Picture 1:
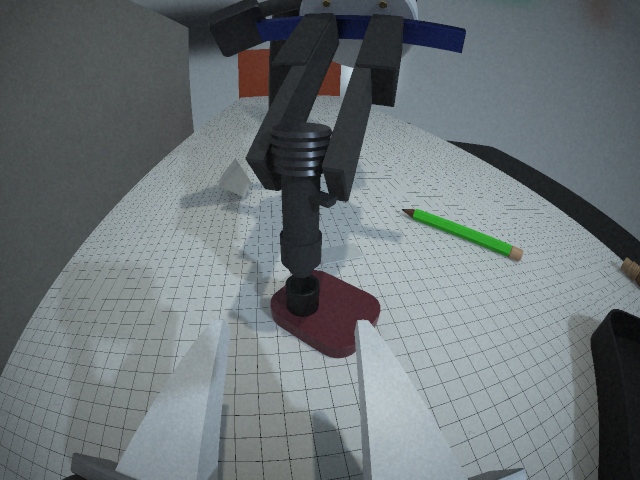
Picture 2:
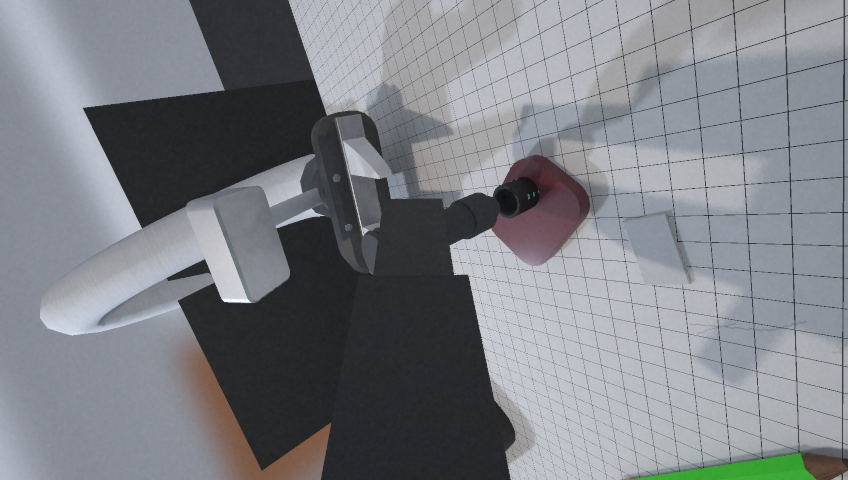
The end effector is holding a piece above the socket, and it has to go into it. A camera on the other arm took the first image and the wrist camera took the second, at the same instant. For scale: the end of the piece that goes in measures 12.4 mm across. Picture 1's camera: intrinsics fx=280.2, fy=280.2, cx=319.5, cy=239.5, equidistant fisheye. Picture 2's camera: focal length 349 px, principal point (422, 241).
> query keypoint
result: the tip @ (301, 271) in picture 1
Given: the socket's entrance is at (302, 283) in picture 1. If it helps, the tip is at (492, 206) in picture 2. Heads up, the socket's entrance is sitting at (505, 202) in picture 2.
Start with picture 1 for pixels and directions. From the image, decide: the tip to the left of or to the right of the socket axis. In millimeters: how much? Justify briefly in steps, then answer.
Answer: Tip at (301, 271), socket at (302, 283)
Gap along the axis ≈ 8.5 mm
Pushed straight in, it lands at (301, 284)
Its miss has a component of 1.1 px to the left
Scale that way ≈ 2.05 px/mm
Offset = 1.1 / 2.05 = 0.5 mm
=> 0.5 mm left
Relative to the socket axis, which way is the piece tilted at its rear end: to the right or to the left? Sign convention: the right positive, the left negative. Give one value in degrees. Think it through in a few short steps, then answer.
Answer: Tip at (301, 271)
50 mm back along its center line: (300, 167)
If it were straight, that would be at (300, 167)
The difference has a component of 0.0 px to the left
At about 2.66 px/mm, that's 0.0 / 2.66 = 0.0 mm
Its rear end leans asin(0.0 / 50) = 0° that way
=> 0
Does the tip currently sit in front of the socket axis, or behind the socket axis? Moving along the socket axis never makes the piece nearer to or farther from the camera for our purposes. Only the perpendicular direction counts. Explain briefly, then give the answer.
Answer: Picture 1: tip at (301, 271), socket at (302, 283)
Picture 2: tip at (492, 206), socket at (505, 202)
Let g be the gap along the axis, d the offset away from picture 1's camera, and s the offset to the right in picture 1
s ≈ -0.5 mm
In picture 1 it looks 5.7 mm out along the axis: 0.74 g + 0.67 d = 5.7
In picture 2 it looks 6.4 mm out along the axis: 0.69 g - 0.68 d + 0.27 s = 6.4
Solving: g = 8.5 mm, d = -0.9 mm
=> In front
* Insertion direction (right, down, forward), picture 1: [-0.03, 0.83, 0.55]
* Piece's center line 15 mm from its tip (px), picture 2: (470, 216)
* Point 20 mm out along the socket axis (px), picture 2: (477, 215)
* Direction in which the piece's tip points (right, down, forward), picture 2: [0.77, -0.36, 0.53]
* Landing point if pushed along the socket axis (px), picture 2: (503, 201)
